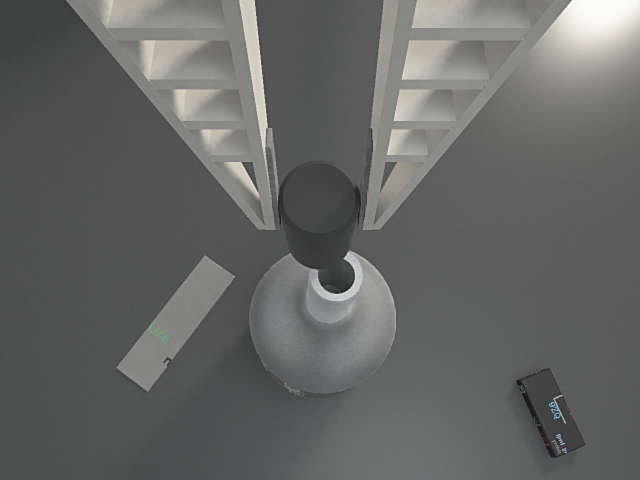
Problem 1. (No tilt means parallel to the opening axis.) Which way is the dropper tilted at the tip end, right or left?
Right

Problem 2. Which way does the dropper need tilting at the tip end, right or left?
Left

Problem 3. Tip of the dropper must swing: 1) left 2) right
1

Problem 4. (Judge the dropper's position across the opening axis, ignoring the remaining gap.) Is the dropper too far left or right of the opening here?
left

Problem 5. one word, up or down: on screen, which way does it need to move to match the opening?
down

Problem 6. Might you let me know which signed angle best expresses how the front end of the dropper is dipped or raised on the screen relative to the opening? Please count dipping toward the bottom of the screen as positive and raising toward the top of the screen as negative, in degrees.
-4°

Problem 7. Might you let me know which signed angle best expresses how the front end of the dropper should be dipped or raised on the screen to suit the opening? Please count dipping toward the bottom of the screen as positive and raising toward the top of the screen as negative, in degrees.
+4°
